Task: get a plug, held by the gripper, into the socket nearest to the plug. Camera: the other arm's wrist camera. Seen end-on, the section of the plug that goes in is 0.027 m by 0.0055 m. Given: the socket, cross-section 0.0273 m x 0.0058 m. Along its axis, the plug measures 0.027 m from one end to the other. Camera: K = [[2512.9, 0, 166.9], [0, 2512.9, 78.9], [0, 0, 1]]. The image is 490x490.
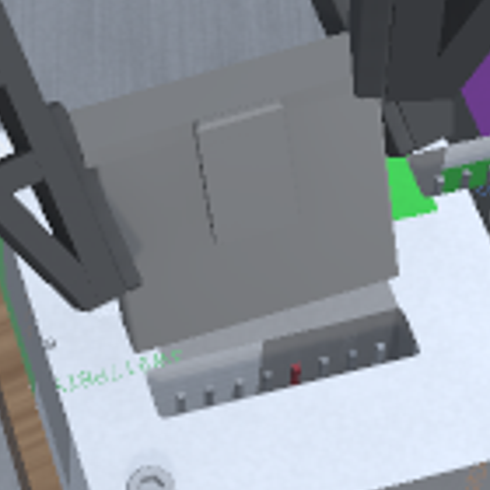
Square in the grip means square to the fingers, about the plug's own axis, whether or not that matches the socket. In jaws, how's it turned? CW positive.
+12°

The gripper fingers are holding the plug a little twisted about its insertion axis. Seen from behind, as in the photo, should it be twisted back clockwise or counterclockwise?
Counterclockwise

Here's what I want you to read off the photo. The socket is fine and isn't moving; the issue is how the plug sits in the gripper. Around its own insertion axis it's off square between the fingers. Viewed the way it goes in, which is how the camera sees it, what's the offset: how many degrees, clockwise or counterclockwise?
12 degrees clockwise

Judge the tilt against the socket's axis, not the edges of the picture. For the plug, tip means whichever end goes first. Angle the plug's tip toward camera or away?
away

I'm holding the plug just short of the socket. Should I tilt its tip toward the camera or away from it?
Away from the camera.

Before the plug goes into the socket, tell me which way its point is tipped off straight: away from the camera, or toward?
Toward

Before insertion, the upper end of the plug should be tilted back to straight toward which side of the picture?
Right

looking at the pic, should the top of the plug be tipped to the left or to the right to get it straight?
right

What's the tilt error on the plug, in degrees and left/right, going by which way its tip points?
11° right

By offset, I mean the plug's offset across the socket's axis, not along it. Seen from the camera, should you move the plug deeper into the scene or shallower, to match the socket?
Shallower

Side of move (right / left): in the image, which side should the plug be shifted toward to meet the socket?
Right

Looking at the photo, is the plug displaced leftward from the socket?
Yes

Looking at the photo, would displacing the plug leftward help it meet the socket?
No
